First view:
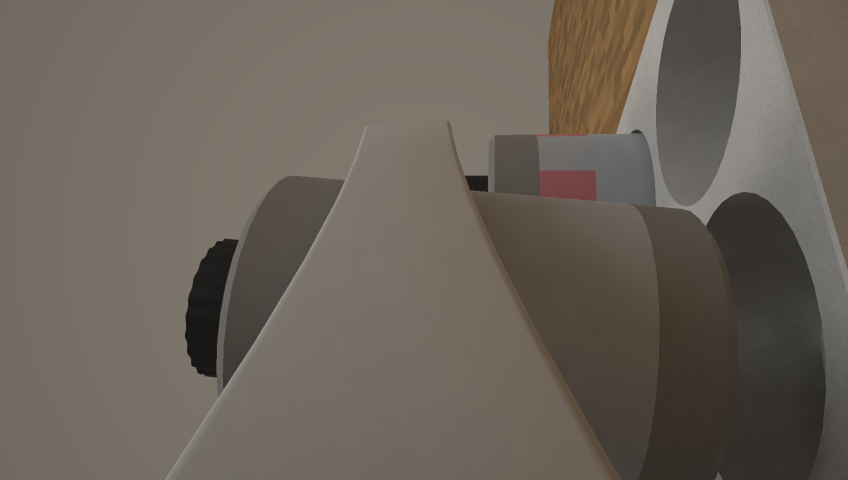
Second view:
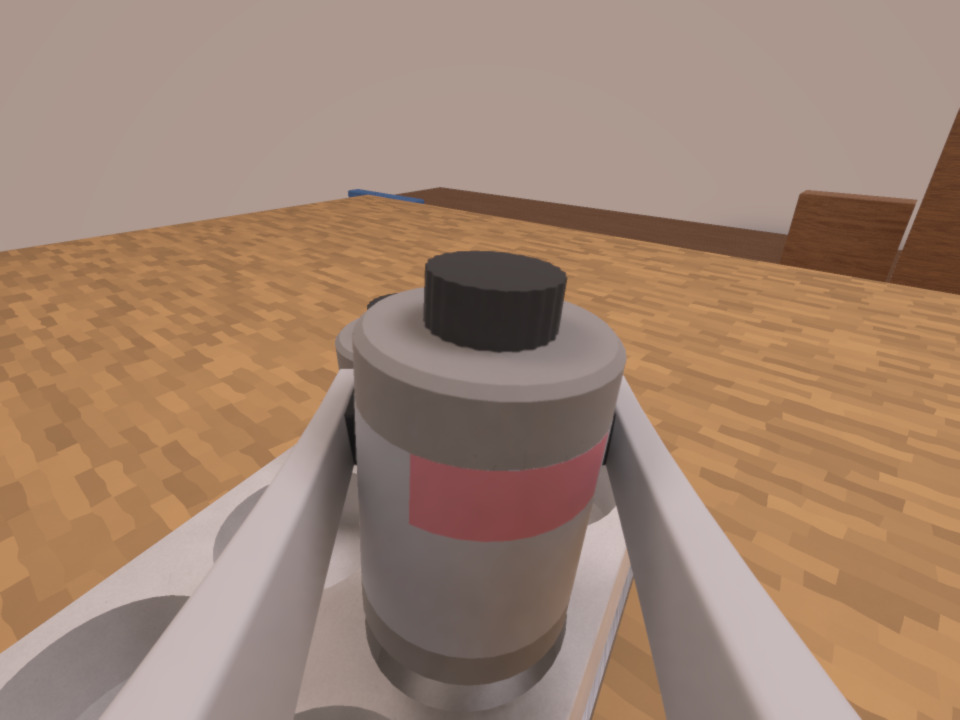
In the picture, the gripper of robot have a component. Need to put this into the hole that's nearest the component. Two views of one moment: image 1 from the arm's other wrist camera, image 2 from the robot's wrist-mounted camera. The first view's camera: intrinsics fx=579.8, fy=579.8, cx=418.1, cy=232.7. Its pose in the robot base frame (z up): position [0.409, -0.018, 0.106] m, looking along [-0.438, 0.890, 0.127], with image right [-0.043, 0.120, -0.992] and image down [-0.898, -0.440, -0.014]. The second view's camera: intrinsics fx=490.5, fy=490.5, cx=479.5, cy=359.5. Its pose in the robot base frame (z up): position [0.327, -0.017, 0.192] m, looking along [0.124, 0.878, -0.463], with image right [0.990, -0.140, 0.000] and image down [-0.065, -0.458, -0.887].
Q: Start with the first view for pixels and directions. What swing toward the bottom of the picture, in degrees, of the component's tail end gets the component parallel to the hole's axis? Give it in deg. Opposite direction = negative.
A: 4.2
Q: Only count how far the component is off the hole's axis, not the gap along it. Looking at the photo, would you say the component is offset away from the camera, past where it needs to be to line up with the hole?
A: No
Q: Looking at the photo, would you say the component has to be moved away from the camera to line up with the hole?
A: Yes
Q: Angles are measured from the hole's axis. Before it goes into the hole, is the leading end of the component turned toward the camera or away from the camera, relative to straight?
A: away
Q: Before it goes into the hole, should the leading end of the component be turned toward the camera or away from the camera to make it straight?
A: toward
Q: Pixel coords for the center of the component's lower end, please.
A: (675, 356)
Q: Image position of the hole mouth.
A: (738, 345)
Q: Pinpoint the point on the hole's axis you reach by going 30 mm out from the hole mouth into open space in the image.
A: (581, 339)
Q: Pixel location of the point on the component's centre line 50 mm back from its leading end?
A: (420, 328)
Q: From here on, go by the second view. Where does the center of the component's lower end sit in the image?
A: (465, 585)
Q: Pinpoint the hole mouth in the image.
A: (466, 603)
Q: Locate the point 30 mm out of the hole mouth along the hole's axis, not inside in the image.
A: (465, 531)
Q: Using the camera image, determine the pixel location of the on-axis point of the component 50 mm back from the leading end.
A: (479, 441)
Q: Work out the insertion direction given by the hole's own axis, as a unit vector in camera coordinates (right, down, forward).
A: [0.00, 0.89, 0.46]
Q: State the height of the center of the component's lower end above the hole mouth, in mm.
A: 12.7 mm
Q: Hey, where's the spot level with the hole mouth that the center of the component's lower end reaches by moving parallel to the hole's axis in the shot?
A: (466, 614)
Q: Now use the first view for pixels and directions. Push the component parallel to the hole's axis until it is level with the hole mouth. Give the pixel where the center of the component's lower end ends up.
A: (745, 359)
